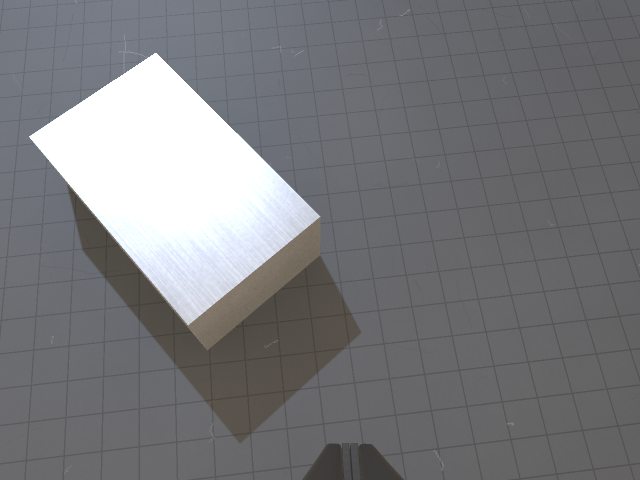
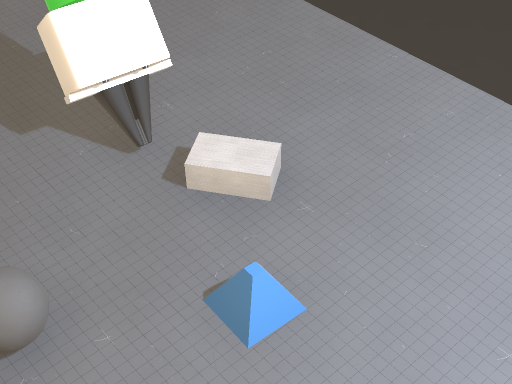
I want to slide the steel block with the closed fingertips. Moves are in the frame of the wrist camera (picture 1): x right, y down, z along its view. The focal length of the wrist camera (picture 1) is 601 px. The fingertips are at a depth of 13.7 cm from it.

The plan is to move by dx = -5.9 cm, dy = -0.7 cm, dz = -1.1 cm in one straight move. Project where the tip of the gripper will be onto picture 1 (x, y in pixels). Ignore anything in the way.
(69, 444)

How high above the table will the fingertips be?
2.3 cm

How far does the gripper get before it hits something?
All the way
